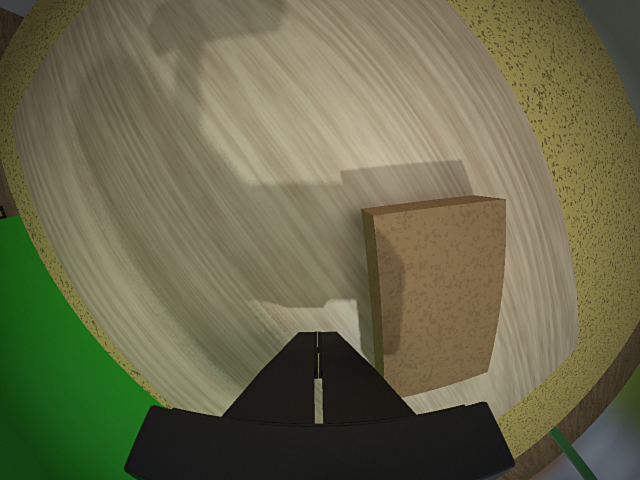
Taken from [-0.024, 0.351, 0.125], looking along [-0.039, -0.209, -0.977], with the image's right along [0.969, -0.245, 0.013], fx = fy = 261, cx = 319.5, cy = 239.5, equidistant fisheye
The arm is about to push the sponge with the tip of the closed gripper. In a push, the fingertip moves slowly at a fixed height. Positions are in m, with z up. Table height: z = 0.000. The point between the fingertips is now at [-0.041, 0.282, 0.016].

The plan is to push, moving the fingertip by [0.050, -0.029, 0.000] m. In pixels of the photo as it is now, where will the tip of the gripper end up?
[420, 353]

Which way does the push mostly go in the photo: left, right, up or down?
right

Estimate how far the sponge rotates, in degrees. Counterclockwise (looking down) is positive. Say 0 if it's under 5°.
32

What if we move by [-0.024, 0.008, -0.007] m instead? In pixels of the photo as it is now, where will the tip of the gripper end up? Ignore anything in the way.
[268, 323]

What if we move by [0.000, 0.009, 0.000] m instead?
[313, 320]

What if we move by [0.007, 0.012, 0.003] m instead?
[326, 314]

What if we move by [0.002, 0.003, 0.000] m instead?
[321, 329]

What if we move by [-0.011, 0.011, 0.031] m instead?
[282, 360]

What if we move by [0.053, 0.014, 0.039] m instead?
[457, 322]
